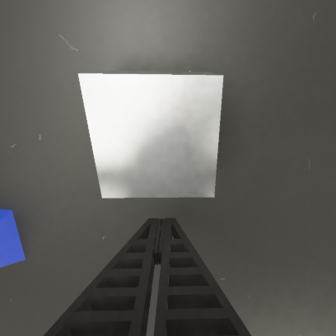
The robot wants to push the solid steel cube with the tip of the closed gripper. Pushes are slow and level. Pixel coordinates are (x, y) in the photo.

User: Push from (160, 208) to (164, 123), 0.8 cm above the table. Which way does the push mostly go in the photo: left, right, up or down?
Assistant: up

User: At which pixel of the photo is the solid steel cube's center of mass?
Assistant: (160, 127)

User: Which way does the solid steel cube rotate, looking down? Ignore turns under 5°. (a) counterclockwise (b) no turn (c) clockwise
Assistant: b
